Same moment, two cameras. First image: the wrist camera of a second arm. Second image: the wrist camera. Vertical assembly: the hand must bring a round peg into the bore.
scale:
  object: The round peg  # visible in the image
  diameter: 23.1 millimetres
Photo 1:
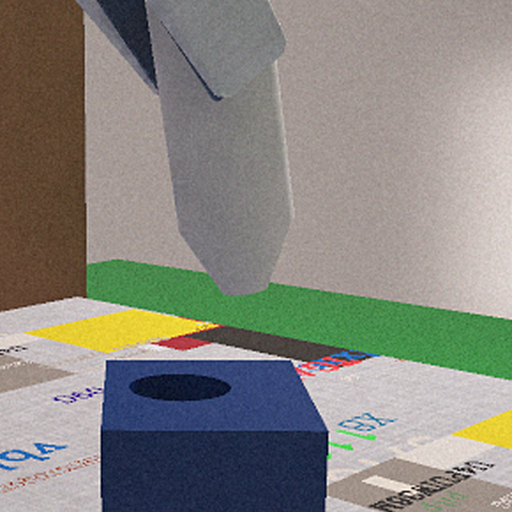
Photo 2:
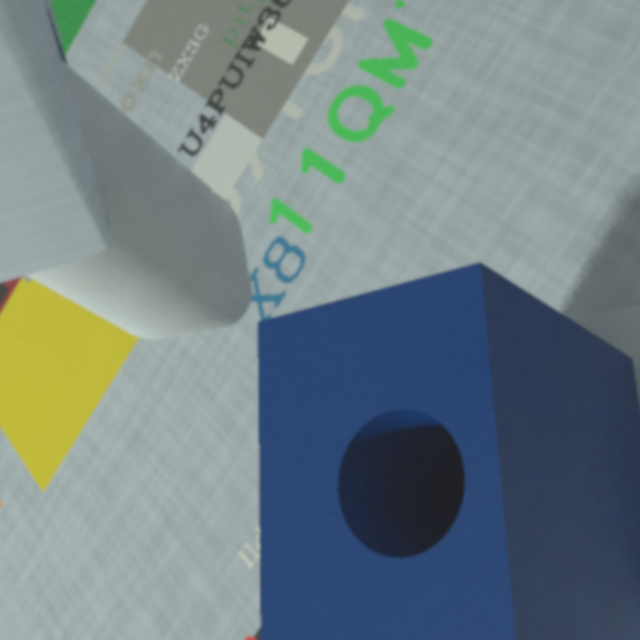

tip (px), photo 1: (244, 288)
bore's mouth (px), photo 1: (179, 387)
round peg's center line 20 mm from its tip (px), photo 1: (232, 193)
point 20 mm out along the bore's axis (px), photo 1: (180, 302)
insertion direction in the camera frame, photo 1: [0.02, 0.97, 0.24]
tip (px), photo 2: (225, 299)
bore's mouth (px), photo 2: (398, 481)
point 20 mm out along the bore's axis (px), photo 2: (326, 467)
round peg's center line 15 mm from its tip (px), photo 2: (167, 259)
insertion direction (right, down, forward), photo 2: [0.60, 0.24, 0.76]
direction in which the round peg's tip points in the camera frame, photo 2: [0.47, 0.36, 0.80]
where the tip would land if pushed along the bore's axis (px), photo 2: (331, 340)
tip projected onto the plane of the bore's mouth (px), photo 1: (241, 420)
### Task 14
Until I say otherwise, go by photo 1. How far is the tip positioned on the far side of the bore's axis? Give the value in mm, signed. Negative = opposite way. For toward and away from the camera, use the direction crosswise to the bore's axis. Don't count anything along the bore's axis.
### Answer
-25.3
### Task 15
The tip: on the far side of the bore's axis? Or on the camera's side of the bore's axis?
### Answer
camera's side
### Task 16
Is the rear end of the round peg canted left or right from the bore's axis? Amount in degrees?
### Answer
8° left
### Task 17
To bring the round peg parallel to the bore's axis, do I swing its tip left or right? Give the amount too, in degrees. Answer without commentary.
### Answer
8° left
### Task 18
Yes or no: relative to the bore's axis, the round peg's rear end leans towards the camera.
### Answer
yes
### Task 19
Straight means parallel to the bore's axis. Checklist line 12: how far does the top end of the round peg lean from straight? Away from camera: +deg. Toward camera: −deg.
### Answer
-6°
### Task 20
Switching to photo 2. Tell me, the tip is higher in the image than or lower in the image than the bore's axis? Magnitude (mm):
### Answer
19.4 mm higher
